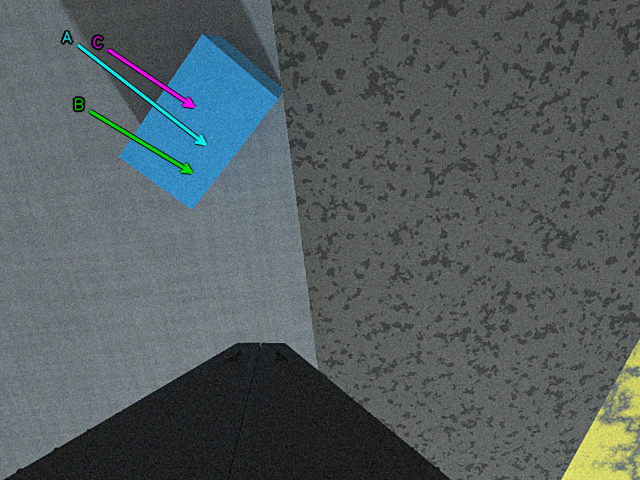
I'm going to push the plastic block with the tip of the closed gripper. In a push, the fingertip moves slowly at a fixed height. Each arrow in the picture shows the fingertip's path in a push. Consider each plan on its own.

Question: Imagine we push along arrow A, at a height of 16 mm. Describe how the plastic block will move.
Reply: It slides, and turns counterclockwise by about 30° (seen from above).

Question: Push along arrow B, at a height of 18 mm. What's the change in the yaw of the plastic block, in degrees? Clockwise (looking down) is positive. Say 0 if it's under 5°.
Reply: -55
